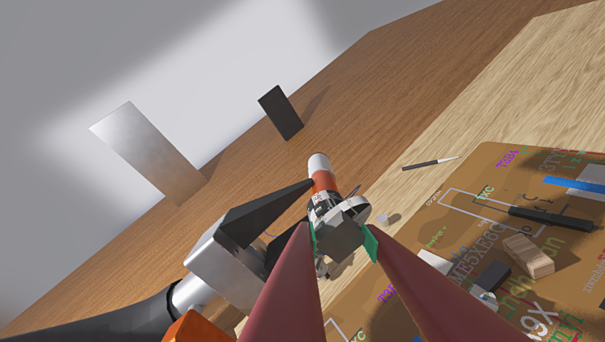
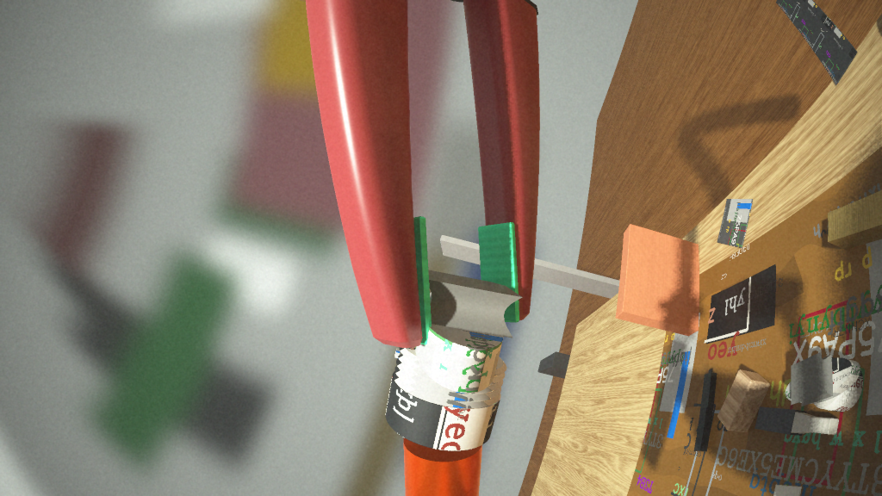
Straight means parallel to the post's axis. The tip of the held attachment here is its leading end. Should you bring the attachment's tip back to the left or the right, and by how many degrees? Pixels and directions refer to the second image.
The right, 10.3°
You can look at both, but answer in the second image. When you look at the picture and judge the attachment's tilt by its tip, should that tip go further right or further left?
The tip should go further right.
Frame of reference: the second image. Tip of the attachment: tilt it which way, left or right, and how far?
10.3° to the right
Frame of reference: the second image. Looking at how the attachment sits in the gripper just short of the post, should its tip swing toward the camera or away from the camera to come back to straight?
Its tip should swing 2.8° away from the camera.
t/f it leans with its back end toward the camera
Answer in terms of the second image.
false
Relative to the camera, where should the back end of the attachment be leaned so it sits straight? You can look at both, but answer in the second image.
Toward the camera
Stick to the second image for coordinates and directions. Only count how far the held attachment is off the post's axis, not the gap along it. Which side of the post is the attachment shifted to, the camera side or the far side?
The camera side, 1.1 mm.
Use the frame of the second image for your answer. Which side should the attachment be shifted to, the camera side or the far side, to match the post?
The far side, 1.1 mm.
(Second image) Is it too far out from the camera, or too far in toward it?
Too far in toward the camera, 1.1 mm.
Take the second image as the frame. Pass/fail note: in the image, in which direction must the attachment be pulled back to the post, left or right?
Right
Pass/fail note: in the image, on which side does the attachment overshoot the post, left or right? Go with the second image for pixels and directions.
Left
